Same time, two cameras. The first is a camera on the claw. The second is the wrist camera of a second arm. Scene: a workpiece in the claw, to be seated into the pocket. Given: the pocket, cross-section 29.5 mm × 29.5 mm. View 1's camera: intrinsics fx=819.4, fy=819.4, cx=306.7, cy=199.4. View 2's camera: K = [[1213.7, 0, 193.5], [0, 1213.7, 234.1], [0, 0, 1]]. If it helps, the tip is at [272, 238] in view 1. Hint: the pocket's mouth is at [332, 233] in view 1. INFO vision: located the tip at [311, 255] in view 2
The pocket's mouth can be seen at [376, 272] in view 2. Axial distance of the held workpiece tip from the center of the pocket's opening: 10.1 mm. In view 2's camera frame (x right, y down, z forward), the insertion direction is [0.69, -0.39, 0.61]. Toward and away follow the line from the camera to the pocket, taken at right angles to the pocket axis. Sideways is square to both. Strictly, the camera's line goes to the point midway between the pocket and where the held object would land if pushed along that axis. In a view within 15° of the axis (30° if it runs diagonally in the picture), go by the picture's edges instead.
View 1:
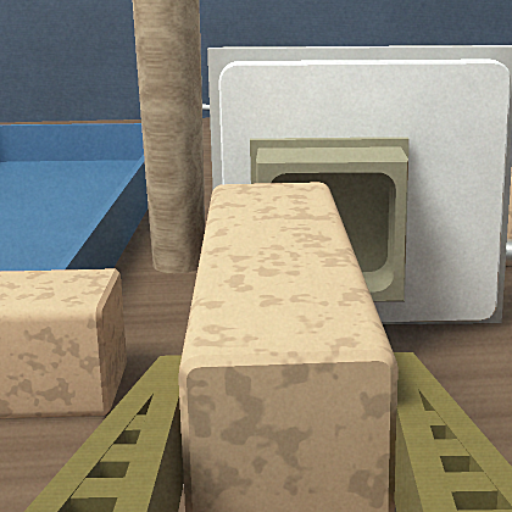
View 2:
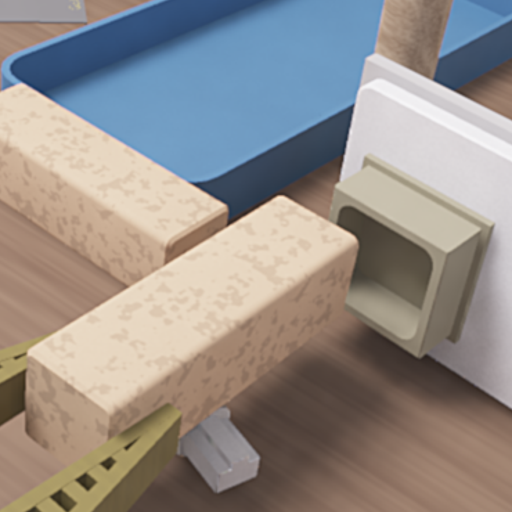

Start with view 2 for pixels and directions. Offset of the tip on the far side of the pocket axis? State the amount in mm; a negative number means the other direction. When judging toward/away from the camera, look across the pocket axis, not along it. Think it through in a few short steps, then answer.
View 2: tip at [311, 255], pocket at [376, 272]
View 1: tip at [272, 238], pocket at [332, 233]
Let g be the gap along the axis, d the offset away from view 2's camera, and s the offset downward in view 2
s ≈ -12.8 mm
In view 2 it looks 11.0 mm out along the axis: 0.72 g + 0.7 d + 0.02 s = 11.0
In view 1 it looks -13.3 mm across the axis (right is positive): -0.67 d + 0.74 s = -13.3
Solving: g = 10.1 mm, d = 5.7 mm
Answer: 5.7
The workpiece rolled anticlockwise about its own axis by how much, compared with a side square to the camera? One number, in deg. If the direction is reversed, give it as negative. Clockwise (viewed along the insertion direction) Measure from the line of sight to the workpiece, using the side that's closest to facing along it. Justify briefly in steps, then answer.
Across its tip, its midline runs from [274, 233] to [349, 277]
Square to the camera, that would run from [284, 216] to [338, 293]
So it's rolled about 34° anticlockwise
Answer: 34
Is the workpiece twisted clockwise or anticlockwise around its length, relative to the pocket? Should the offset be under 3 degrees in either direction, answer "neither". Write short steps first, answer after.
Across its tip, its midline runs from [274, 233] to [349, 277]
Matched to the pocket, that would run from [274, 233] to [349, 277]
So it's rolled about 0°
Answer: neither
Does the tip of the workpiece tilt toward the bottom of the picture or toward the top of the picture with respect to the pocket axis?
Up
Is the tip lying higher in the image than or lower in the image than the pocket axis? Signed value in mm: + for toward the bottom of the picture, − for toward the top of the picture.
-12.8
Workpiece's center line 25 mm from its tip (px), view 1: [275, 277]
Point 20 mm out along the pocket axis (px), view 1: [336, 263]
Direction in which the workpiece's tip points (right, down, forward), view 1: [-0.07, -0.25, 0.97]
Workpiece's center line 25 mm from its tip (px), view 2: [250, 297]
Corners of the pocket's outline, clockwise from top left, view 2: [341, 199], [436, 255], [412, 345], [322, 288]
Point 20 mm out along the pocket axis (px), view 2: [327, 306]
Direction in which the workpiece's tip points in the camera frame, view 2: [0.65, -0.39, 0.65]
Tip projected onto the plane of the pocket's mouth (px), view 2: [335, 239]
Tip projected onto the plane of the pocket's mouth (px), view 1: [272, 225]
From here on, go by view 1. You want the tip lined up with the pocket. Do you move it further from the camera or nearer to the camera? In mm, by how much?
Further, 2.8 mm
